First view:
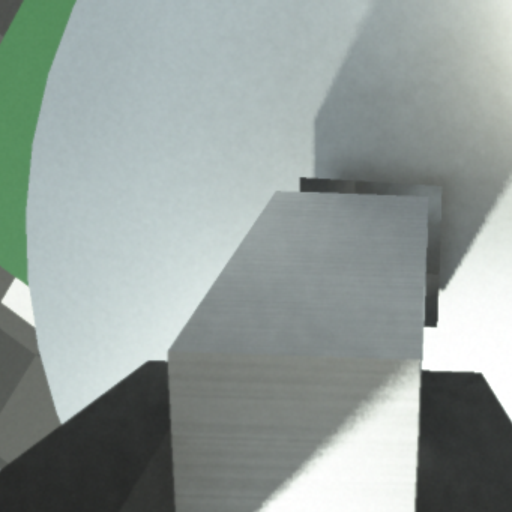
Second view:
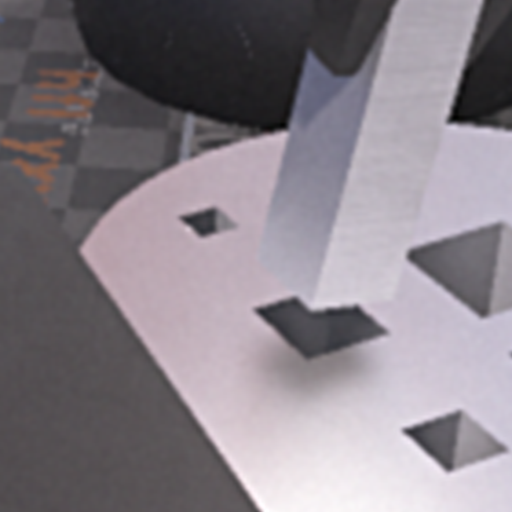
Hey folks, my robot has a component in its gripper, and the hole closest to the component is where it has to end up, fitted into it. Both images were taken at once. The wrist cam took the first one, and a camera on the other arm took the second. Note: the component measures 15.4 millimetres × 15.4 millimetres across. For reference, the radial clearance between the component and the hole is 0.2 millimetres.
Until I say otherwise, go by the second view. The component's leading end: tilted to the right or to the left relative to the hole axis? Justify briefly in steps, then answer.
Leading end at (323, 279)
30 mm back along its center line: (371, 105)
If it were straight, that would be at (339, 108)
The difference has a component of 31.6 px to the right
At about 6.94 px/mm, that's 31.6 / 6.94 = 4.6 mm
Its tail end leans asin(4.6 / 30) = 9° that way, so its leading end points to the left
So: left

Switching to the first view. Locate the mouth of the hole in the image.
(369, 253)

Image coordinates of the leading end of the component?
(351, 268)

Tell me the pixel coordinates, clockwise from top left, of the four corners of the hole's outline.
(299, 177), (442, 186), (437, 328), (301, 317)

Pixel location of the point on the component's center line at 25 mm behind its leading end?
(331, 340)

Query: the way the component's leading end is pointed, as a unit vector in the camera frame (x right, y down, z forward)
[-0.02, -0.37, 0.93]

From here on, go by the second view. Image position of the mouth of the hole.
(320, 321)

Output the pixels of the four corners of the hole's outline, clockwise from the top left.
(251, 309), (333, 284), (391, 333), (306, 360)

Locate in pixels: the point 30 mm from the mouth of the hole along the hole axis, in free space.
(336, 156)

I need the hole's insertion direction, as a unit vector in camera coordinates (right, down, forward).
[0.03, 0.84, 0.54]

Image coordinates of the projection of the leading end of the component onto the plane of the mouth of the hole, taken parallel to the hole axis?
(319, 320)

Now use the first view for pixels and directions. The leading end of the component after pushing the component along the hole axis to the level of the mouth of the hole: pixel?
(369, 252)

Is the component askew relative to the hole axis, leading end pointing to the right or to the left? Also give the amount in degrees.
left, 10°
